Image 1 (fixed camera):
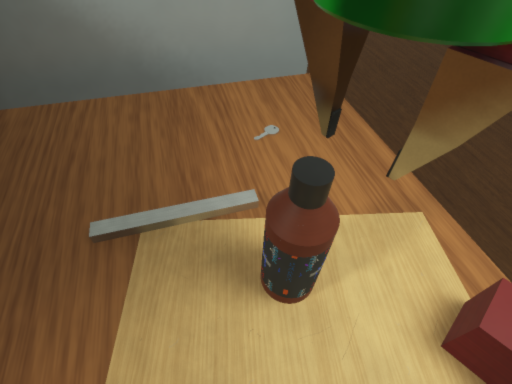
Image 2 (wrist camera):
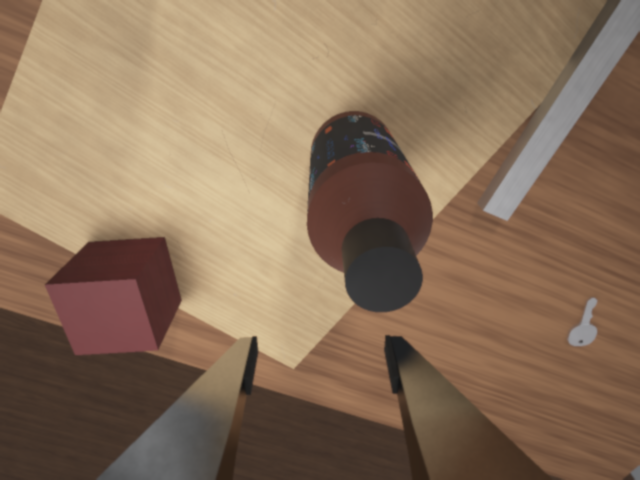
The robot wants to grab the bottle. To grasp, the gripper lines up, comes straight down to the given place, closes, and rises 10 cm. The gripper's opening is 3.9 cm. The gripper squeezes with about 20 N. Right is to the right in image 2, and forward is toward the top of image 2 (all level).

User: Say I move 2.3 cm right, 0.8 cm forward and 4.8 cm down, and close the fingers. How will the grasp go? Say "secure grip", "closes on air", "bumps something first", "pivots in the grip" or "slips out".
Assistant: secure grip

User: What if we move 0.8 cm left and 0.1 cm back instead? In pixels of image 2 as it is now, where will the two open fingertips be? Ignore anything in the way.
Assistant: [233, 346] and [358, 345]

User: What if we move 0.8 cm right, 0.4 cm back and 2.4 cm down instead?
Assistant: [289, 307] and [396, 306]
